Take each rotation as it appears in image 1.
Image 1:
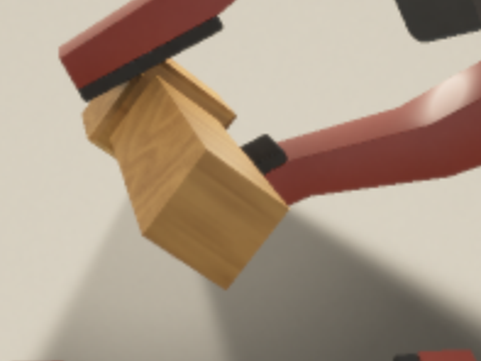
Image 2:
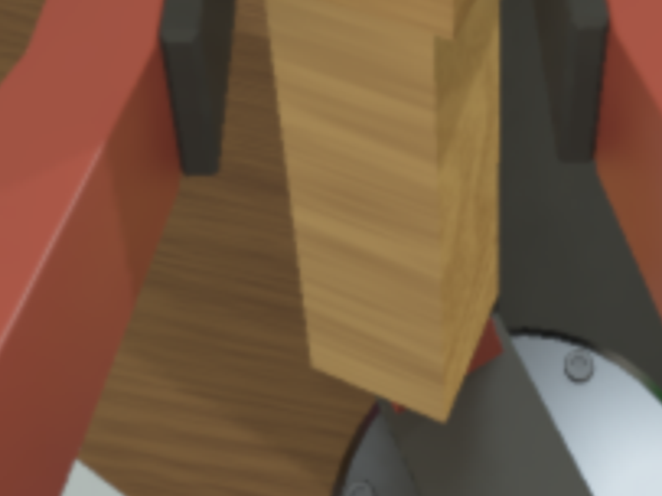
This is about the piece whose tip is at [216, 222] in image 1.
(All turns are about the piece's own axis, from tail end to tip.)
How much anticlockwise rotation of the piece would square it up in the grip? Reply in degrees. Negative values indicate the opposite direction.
-26
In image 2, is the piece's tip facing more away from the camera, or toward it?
away
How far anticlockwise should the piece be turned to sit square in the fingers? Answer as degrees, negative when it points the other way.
-26
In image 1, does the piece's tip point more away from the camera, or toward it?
toward
